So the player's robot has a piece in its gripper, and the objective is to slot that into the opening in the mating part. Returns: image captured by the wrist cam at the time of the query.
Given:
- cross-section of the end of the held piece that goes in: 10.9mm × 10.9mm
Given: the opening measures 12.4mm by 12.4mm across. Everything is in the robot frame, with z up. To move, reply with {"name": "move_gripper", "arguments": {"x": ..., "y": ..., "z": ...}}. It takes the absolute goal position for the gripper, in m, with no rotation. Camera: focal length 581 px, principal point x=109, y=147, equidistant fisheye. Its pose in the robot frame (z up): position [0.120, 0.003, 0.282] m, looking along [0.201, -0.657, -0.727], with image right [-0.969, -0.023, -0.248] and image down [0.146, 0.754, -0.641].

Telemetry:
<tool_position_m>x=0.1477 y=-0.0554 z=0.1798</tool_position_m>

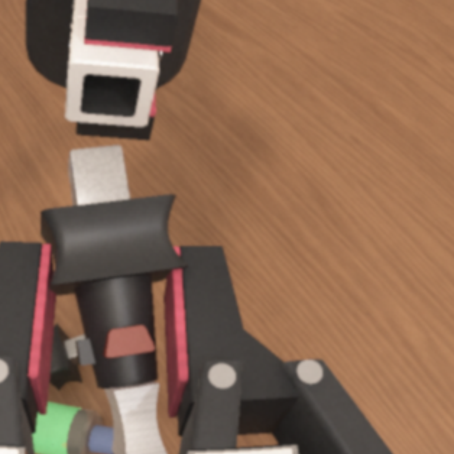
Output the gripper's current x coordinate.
0.1477 m
